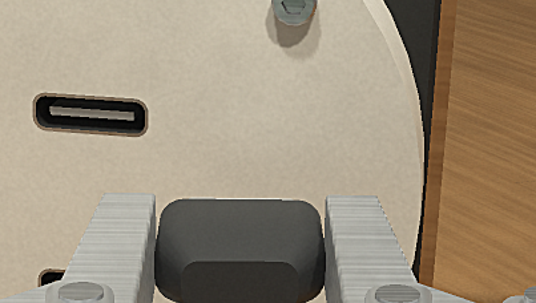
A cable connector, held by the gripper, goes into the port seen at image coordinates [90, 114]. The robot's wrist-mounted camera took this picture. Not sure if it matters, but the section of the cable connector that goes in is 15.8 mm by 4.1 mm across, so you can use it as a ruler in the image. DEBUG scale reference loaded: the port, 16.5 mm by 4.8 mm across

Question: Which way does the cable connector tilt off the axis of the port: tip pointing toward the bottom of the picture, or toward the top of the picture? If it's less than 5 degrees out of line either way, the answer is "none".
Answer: none
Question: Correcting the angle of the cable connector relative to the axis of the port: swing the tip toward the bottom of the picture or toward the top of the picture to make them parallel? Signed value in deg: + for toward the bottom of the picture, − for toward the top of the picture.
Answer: 1.4
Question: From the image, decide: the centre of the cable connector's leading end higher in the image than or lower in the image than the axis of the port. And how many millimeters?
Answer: lower, 9.7 mm
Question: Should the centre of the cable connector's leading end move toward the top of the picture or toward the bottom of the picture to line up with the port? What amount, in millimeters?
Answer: up, 9.7 mm
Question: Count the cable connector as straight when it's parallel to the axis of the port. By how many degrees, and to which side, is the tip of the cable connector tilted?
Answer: 8.5° to the left
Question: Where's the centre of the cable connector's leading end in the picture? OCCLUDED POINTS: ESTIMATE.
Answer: (240, 211)
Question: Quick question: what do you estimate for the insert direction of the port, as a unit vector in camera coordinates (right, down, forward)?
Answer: [0.13, -0.36, 0.92]
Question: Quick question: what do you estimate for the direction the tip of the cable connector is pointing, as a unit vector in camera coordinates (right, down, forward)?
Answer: [-0.02, -0.39, 0.92]
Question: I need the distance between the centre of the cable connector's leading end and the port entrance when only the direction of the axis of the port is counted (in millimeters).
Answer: 12.6 mm
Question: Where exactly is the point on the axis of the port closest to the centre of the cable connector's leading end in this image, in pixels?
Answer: (67, 138)
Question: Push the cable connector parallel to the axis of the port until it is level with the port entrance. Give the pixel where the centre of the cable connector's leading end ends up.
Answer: (253, 183)
